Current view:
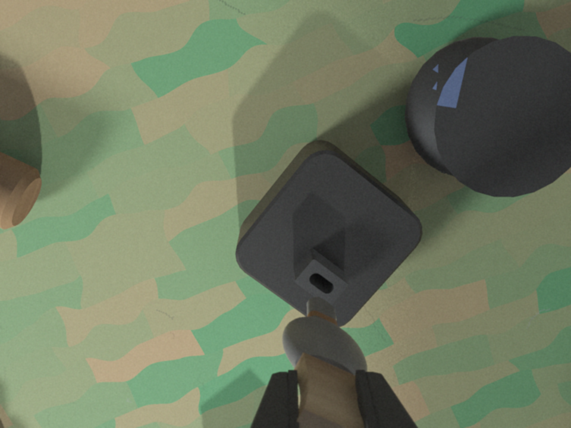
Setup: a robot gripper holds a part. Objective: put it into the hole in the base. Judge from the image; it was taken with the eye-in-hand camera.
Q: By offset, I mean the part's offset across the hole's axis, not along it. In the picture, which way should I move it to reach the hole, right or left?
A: right
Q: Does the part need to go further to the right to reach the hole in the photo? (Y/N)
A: Y
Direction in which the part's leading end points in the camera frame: [0.03, -0.26, 0.97]
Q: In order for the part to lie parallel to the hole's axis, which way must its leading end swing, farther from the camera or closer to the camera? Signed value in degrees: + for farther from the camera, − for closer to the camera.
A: -1
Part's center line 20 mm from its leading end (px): (323, 341)
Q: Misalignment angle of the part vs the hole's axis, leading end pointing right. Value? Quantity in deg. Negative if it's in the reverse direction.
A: 2
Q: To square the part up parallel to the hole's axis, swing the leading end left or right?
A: Left
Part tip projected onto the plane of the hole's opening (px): (316, 277)
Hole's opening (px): (321, 283)
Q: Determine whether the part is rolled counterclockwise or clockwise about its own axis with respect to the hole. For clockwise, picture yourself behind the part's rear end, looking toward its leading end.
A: Counterclockwise
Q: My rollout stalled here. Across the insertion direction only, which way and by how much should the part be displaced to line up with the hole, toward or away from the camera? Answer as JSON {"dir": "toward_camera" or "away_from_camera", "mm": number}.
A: {"dir": "away_from_camera", "mm": 1.9}
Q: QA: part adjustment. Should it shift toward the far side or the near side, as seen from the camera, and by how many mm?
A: Far side, 1.9 mm
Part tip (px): (320, 300)
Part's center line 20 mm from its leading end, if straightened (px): (328, 342)
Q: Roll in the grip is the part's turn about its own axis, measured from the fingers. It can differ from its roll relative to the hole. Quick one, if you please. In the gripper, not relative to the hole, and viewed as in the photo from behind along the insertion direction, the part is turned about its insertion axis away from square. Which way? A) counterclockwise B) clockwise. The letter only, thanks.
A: B
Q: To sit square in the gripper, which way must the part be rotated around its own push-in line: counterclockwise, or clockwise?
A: It must be rotated counterclockwise, by 26 degrees.
